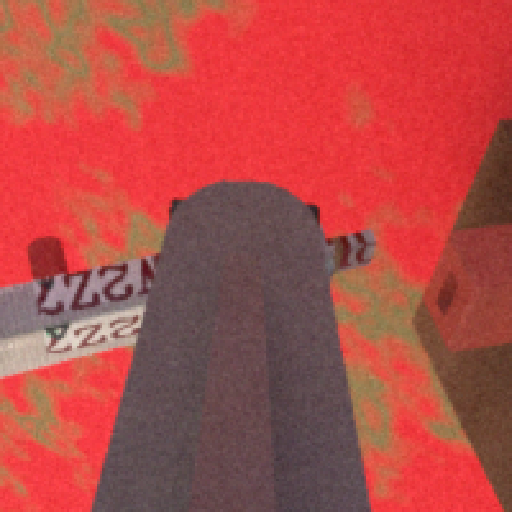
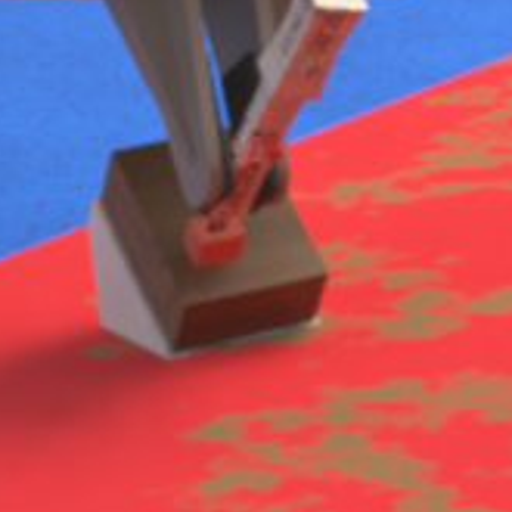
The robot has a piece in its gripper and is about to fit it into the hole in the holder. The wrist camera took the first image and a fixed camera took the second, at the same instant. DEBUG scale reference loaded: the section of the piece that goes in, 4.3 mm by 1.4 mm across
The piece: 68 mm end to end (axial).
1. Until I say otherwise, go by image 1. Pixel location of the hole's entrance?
(447, 292)
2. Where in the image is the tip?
(371, 246)
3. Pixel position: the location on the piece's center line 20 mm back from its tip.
(161, 295)
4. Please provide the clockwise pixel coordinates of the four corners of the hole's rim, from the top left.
(450, 268), (459, 284), (444, 317), (436, 301)
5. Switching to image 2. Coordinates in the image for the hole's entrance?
(217, 227)
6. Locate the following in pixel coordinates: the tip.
(216, 223)
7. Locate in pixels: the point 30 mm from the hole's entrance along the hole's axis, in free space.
(243, 131)
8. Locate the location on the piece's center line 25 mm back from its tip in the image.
(258, 140)
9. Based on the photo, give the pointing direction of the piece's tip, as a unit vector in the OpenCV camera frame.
[-0.36, 0.64, 0.68]
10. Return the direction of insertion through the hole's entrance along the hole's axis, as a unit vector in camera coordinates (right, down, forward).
[-0.20, 0.62, 0.76]
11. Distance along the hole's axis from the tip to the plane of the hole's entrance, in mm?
7.2 mm
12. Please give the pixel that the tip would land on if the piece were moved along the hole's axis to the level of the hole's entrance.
(210, 245)
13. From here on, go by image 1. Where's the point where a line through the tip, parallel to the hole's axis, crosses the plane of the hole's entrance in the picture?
(439, 238)
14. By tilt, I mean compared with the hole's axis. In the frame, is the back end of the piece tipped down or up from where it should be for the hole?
down
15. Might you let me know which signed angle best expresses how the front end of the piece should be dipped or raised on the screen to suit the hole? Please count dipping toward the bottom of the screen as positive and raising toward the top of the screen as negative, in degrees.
+5°
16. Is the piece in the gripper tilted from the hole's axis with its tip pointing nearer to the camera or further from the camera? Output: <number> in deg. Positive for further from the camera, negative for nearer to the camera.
-9
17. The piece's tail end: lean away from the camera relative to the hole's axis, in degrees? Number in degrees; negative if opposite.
9
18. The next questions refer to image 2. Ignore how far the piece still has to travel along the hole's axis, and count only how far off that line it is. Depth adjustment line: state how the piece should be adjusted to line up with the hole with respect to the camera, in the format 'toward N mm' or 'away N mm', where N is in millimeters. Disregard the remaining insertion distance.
away 5.2 mm
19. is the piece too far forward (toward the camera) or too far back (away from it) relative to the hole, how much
too far forward, 5.2 mm
